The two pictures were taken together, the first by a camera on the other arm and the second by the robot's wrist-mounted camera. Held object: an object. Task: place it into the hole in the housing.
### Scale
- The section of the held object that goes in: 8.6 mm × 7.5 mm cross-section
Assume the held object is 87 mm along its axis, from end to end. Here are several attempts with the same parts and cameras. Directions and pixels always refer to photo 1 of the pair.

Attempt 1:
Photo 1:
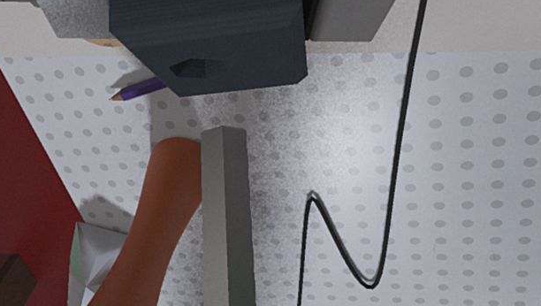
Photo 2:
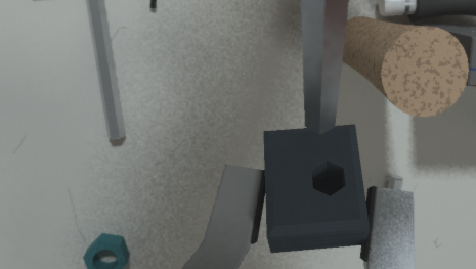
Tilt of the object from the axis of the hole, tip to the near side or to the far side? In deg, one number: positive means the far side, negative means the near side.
6
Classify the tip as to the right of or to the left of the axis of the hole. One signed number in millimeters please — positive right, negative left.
4
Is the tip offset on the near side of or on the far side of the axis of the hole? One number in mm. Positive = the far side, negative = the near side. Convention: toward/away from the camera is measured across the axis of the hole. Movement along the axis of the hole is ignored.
12
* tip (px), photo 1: (224, 132)
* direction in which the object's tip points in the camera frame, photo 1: [-0.03, -0.92, 0.39]

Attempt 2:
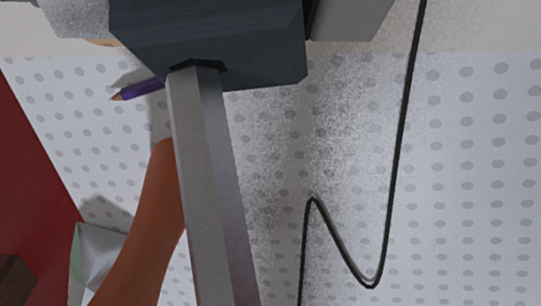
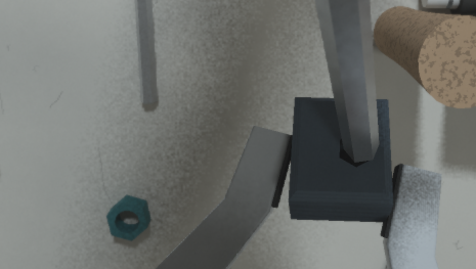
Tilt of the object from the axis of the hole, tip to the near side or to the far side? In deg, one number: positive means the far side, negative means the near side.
2
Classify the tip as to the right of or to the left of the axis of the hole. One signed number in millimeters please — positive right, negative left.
-1
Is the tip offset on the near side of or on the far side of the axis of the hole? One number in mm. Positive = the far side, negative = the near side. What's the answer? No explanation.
1
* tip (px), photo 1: (190, 74)
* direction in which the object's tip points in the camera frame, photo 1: [-0.16, -0.93, 0.31]

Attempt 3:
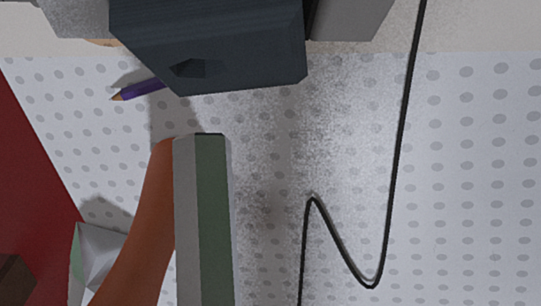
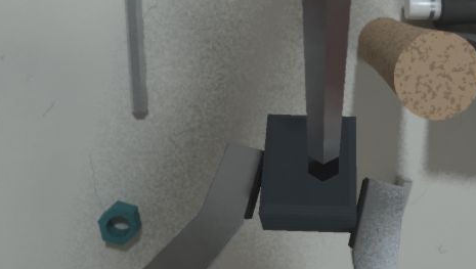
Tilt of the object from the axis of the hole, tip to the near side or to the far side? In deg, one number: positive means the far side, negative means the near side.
0
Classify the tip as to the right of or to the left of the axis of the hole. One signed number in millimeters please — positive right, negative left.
0
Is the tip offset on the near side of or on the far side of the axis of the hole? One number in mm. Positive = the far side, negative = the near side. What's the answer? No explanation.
0
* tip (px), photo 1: (201, 137)
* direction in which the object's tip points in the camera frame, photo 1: [-0.05, -0.96, 0.29]

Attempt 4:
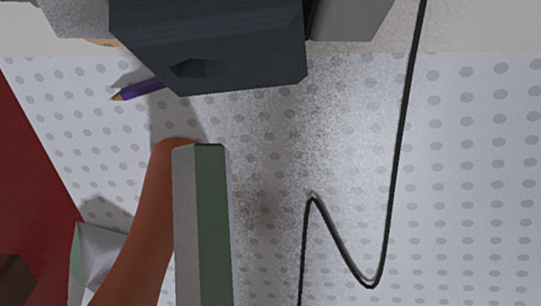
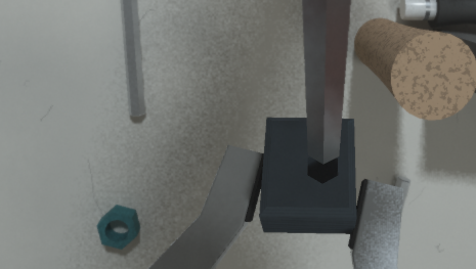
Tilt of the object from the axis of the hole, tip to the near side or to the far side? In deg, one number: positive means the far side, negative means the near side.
0
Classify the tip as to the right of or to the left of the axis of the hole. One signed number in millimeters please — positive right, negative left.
0
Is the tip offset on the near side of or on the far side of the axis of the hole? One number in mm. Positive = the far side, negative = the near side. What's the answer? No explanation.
0
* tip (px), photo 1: (201, 147)
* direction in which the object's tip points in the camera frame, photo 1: [-0.05, -0.96, 0.29]
